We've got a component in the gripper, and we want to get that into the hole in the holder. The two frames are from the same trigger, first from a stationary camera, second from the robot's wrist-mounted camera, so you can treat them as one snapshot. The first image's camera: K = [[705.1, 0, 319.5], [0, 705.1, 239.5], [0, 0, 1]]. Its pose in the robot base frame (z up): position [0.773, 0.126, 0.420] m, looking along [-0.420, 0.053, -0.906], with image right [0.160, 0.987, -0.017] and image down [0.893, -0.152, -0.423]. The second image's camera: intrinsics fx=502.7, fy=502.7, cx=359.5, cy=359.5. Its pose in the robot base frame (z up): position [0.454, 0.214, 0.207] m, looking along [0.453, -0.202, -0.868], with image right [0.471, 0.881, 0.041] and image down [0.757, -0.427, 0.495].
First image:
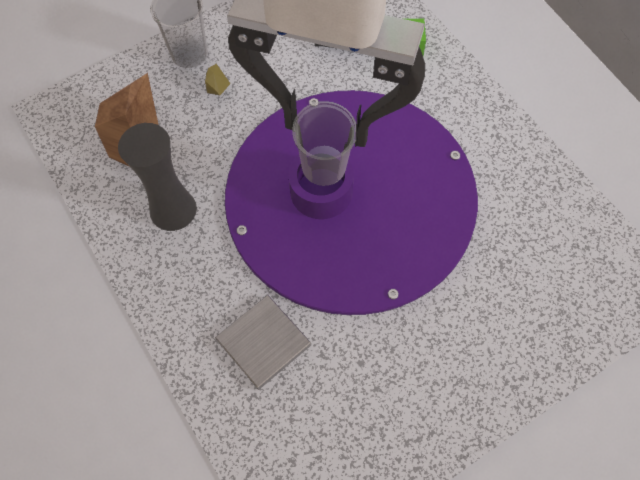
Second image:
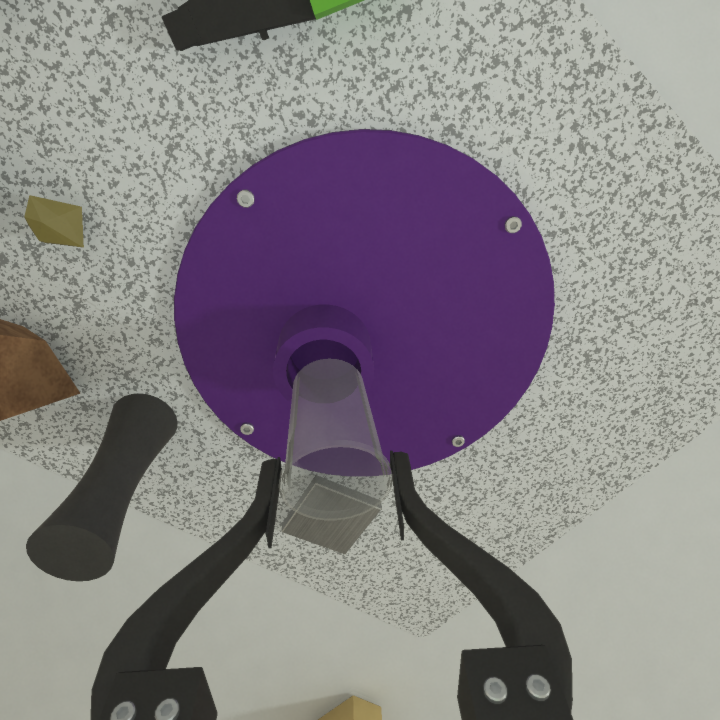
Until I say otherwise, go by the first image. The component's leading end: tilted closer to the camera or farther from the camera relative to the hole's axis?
Farther
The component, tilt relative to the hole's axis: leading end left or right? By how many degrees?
Left, 0.9°
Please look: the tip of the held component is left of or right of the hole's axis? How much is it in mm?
Right, 2.1 mm
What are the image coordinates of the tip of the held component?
(324, 165)
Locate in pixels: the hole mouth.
(321, 174)
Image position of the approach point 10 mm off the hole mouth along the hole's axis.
(320, 166)
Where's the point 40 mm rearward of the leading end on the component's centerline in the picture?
(324, 137)
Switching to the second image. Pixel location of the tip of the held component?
(328, 387)
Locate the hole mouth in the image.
(323, 372)
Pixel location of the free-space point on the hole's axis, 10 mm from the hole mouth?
(323, 385)
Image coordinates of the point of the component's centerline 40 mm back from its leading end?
(334, 463)
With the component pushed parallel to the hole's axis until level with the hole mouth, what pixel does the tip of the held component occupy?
(328, 371)
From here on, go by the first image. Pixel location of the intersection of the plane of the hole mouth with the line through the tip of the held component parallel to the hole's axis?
(324, 174)
